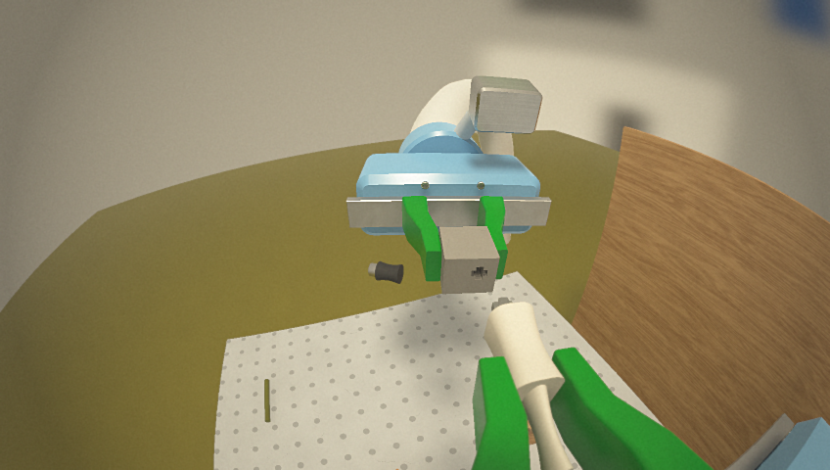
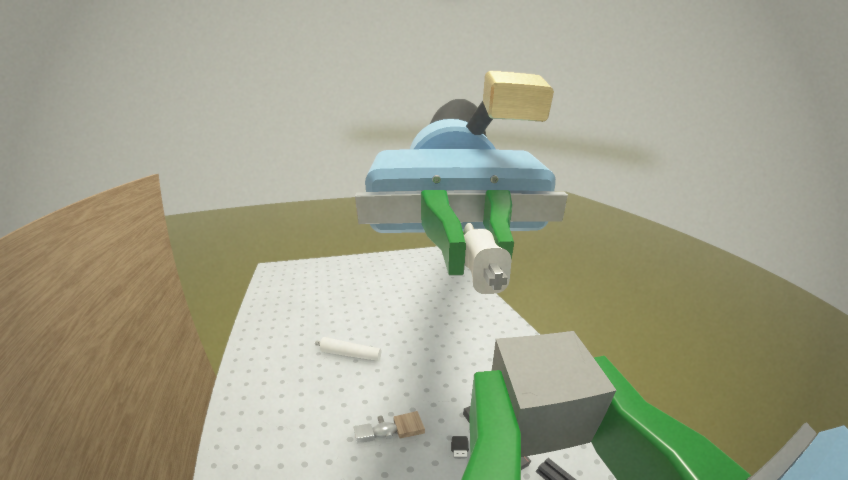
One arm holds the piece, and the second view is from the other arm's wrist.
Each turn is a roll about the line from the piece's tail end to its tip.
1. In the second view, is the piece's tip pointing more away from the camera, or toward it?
toward
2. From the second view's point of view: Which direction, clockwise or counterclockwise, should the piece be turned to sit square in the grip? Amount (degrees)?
0°
